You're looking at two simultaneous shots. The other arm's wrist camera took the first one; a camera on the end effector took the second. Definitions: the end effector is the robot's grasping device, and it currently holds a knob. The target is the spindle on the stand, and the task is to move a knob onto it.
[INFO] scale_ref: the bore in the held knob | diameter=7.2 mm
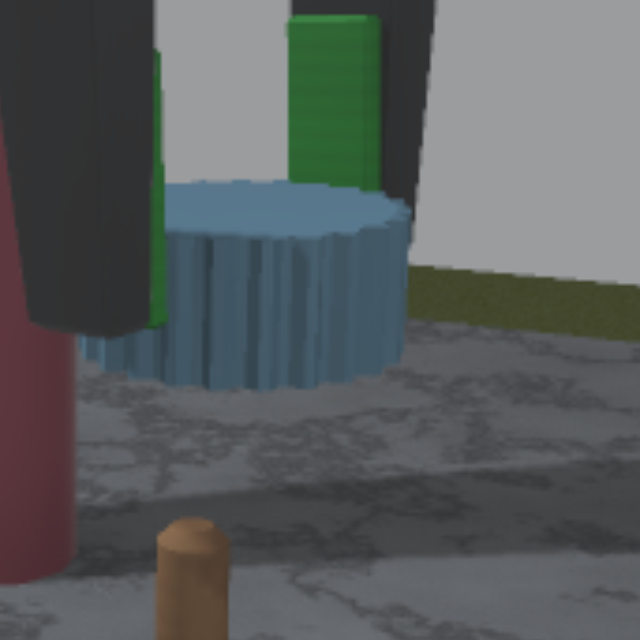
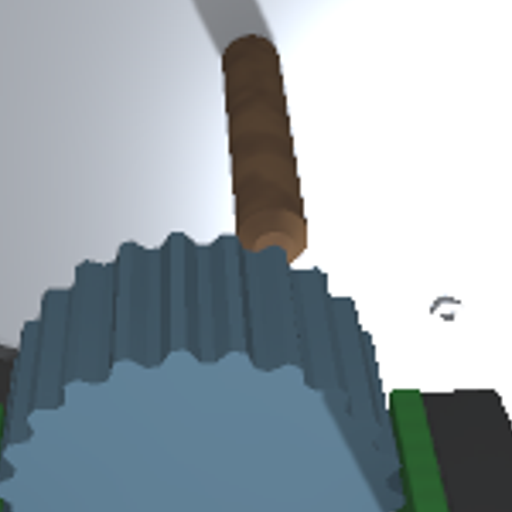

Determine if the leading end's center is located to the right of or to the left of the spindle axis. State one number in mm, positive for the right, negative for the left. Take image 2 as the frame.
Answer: -7.9
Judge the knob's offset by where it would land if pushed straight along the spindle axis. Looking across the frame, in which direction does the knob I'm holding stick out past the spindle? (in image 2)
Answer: To the left.
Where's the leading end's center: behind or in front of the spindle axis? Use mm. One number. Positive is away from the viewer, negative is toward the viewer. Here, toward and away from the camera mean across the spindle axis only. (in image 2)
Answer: +0.8
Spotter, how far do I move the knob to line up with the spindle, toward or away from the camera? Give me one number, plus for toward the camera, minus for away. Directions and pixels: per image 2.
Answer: +0.8 mm
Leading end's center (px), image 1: (238, 347)
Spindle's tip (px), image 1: (193, 524)
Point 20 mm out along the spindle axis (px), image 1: (195, 319)
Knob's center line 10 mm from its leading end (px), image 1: (241, 244)
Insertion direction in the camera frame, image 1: [0.04, 0.96, 0.29]
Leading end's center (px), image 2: (194, 377)
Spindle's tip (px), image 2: (274, 248)
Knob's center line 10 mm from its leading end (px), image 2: (197, 469)
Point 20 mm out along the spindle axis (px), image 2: (293, 403)
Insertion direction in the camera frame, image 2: [0.02, -0.49, 0.87]
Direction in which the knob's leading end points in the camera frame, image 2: [0.02, -0.49, 0.87]
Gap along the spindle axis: 15.5 mm
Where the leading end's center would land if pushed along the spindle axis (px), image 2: (191, 261)
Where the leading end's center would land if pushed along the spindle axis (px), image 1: (235, 501)
